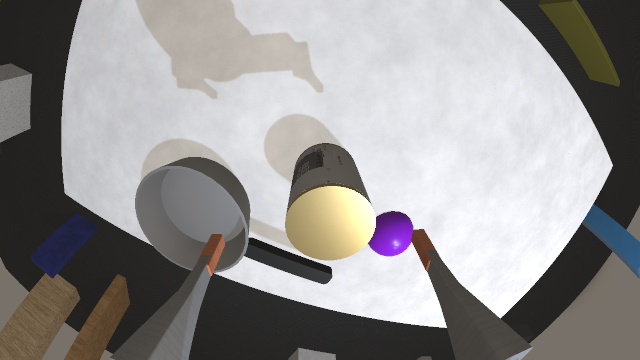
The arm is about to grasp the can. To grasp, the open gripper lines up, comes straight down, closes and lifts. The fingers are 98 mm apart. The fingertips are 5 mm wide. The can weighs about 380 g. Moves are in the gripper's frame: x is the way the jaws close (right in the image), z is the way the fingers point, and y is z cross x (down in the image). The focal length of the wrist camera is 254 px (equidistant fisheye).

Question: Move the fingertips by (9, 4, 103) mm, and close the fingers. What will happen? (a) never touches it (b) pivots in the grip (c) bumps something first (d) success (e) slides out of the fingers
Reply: e
